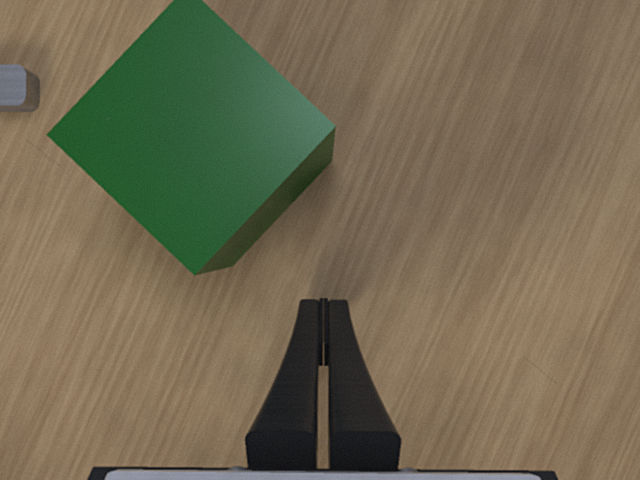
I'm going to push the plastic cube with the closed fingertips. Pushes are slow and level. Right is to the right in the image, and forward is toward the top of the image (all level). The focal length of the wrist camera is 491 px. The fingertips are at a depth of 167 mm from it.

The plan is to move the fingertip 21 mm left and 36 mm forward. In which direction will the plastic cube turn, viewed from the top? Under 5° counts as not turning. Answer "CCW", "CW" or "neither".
neither

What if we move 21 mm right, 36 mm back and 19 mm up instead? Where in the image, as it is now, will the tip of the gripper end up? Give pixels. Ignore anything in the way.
[393, 436]

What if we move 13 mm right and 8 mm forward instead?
[360, 286]

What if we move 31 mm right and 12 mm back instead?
[414, 343]

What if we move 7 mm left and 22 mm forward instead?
[304, 245]

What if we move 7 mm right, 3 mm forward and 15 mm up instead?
[345, 306]

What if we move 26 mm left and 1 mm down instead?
[247, 308]

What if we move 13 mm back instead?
[323, 348]
